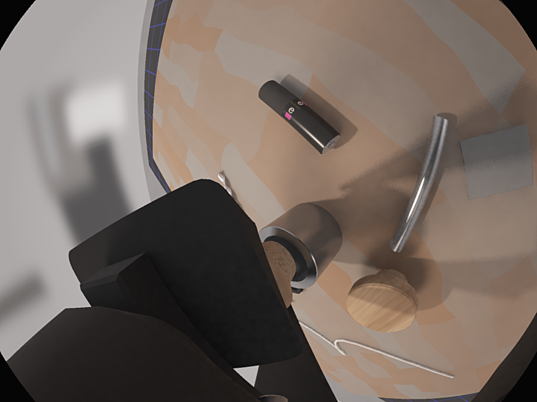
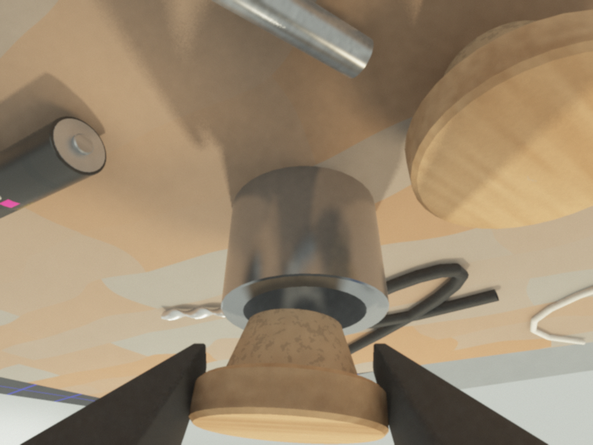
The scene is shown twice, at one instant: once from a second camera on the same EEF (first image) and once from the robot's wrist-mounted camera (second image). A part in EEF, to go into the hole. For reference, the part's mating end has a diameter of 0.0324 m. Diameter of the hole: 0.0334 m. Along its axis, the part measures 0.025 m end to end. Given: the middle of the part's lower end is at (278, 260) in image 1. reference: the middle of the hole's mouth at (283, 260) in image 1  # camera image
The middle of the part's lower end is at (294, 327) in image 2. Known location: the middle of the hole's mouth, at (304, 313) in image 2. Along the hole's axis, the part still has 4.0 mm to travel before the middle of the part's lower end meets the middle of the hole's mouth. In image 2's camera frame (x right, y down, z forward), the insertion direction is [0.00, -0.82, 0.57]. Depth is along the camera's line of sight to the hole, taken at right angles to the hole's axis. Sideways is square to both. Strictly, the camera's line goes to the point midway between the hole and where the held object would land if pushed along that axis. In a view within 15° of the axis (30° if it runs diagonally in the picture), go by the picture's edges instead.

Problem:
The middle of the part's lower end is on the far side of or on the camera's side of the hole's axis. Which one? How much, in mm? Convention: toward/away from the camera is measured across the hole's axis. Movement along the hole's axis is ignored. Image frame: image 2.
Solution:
0 mm

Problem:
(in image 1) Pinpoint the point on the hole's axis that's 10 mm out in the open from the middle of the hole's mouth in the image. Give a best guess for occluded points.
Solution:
(272, 270)

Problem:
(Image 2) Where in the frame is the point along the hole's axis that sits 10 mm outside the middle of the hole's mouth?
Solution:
(305, 350)

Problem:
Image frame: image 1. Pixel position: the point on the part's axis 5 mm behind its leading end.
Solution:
(272, 264)

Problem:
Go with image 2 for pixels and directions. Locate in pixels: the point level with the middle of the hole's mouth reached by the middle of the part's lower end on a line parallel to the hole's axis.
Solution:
(294, 312)

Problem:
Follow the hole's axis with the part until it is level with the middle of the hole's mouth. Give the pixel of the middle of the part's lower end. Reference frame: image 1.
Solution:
(282, 256)

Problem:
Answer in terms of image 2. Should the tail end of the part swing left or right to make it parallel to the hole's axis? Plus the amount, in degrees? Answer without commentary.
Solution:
Right, 3°

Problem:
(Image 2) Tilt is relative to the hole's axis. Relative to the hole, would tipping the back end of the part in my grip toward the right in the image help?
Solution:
Yes

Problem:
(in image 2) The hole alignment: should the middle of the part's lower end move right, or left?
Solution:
Right

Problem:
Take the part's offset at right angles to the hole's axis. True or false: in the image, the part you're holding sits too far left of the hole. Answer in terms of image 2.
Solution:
True

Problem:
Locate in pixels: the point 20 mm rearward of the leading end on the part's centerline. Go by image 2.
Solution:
(289, 409)

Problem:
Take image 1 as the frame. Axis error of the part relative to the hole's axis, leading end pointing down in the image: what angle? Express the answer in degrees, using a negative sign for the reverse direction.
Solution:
3
